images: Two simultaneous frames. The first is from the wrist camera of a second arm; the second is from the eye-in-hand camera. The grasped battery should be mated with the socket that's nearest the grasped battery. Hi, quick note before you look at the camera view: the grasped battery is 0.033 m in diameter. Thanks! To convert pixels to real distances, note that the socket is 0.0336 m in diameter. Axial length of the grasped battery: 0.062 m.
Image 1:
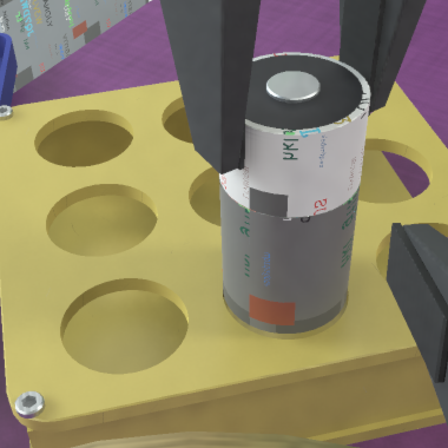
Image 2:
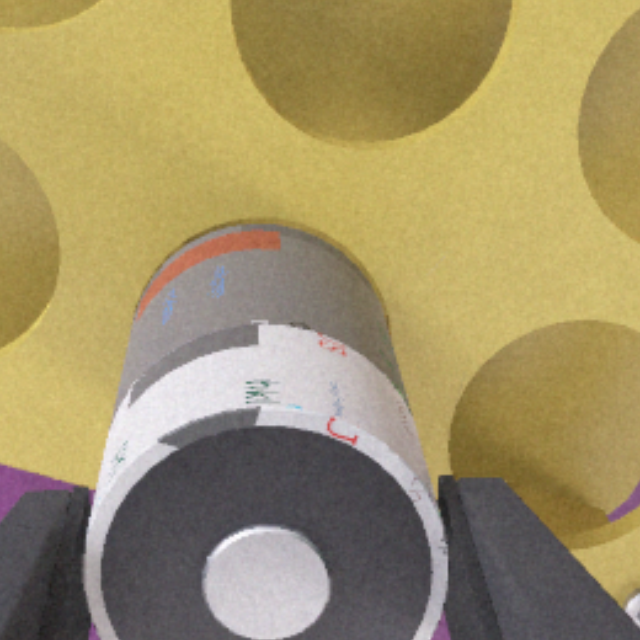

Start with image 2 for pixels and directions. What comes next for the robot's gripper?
It's lined up and straight, so push it straight in.
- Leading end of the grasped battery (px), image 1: [284, 288]
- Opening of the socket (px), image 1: [285, 292]
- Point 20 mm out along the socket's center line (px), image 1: [287, 236]
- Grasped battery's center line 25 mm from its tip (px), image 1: [287, 217]
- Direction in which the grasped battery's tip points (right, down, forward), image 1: [0.04, 0.72, 0.69]
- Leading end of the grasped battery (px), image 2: [259, 350]
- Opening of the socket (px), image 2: [261, 347]
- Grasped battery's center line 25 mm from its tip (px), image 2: [262, 425]
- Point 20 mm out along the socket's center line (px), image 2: [263, 404]
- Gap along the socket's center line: 1.4 mm
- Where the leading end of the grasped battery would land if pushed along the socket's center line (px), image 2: [259, 346]
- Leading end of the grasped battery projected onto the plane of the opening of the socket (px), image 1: [284, 292]
